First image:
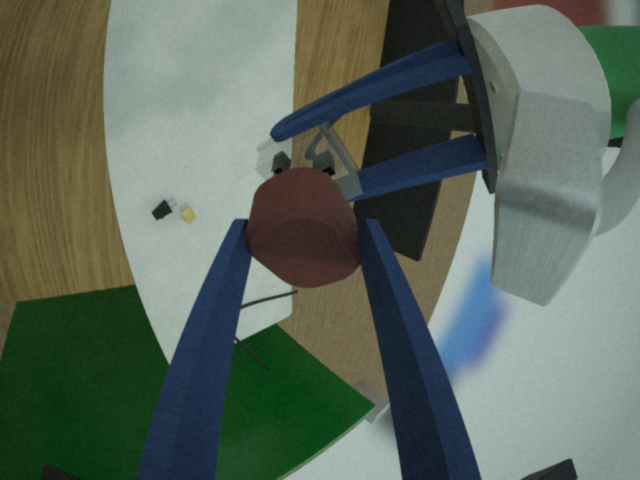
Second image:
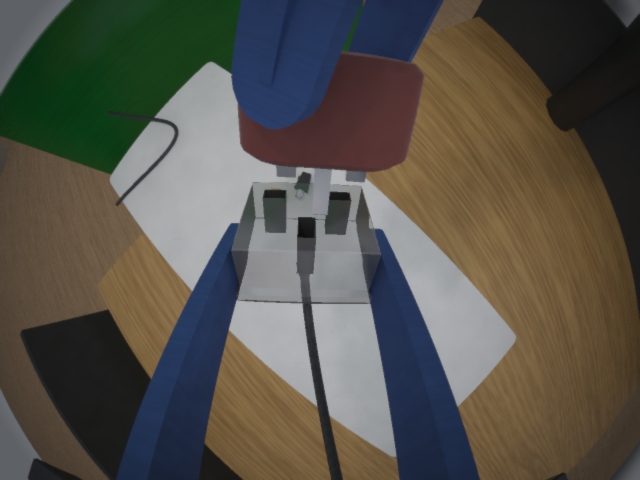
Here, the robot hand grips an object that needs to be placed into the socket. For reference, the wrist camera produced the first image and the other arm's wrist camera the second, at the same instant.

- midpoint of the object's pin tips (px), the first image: (305, 185)
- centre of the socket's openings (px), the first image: (310, 181)
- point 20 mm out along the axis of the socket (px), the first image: (311, 210)
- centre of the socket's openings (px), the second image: (306, 211)
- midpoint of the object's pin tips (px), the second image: (320, 192)
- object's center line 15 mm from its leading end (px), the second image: (323, 145)
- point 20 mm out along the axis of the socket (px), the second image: (309, 151)
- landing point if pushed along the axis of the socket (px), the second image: (318, 211)
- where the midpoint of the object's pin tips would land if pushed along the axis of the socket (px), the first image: (305, 176)
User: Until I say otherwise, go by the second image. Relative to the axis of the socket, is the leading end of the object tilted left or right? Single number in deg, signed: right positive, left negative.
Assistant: 0
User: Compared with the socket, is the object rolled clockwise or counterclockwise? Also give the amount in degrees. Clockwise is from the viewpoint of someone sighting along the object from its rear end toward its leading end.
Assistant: 3 deg clockwise
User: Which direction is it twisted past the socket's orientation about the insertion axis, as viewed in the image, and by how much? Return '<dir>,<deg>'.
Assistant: clockwise,3
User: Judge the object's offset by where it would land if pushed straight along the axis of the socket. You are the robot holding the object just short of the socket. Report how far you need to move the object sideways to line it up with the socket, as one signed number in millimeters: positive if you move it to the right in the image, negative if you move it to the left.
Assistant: -4 mm
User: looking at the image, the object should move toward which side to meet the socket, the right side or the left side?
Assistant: the left side
